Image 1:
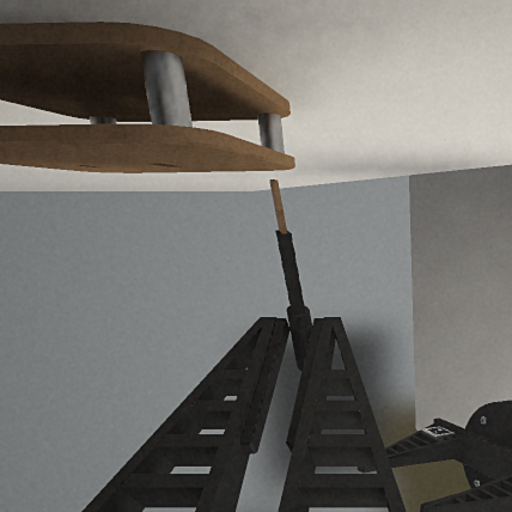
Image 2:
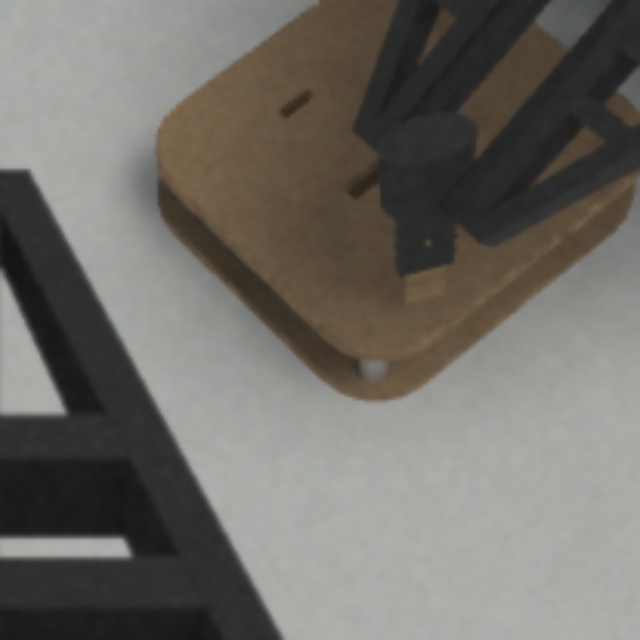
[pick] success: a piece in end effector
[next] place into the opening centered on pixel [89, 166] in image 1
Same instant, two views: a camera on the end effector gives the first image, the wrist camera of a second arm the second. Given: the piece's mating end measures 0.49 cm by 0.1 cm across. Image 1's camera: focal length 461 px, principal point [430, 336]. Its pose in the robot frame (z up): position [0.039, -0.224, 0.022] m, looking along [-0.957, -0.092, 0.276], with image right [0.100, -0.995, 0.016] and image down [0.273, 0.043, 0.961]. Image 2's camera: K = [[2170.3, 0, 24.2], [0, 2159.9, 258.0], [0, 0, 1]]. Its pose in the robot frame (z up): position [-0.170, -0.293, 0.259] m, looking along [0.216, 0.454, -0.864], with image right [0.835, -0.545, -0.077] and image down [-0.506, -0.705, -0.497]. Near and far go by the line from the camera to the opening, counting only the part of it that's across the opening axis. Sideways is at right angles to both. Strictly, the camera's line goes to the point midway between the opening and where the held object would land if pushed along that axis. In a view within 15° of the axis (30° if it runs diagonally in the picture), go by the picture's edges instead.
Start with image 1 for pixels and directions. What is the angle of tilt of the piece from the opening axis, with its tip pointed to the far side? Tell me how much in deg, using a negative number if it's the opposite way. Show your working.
Tip at [273, 180]
30 mm back along its center line: [297, 307]
If it were straight, that would be at [287, 313]
The difference has a component of 3.6 px to the far side
At about 1.11 px/mm, that's 3.6 / 1.11 = 3.2 mm
Its rear end leans asin(3.2 / 30) = 6° that way, so its tip points to the near side
Final answer: -6
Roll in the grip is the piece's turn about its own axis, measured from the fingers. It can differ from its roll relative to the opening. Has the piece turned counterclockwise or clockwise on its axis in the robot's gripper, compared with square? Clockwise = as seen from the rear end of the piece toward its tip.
Clockwise
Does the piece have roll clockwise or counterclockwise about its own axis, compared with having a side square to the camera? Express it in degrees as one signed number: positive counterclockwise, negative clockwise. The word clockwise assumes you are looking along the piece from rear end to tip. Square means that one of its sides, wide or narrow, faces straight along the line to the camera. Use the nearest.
-9
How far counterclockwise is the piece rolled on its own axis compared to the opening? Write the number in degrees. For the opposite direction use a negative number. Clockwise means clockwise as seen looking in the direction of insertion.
-27
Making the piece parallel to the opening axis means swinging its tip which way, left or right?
Right
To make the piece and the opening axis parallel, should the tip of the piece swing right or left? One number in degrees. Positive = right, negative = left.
6
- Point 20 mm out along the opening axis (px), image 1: [110, 267]
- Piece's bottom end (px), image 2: [423, 295]
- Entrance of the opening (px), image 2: [297, 103]
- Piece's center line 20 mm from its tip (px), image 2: [425, 233]
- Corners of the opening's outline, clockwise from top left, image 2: [277, 111], [308, 88], [316, 95], [285, 118]
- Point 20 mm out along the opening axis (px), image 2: [302, 15]
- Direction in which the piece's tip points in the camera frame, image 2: [0.16, 0.38, 0.91]
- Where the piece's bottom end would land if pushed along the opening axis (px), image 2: [422, 306]
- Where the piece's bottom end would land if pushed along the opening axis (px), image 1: [272, 167]
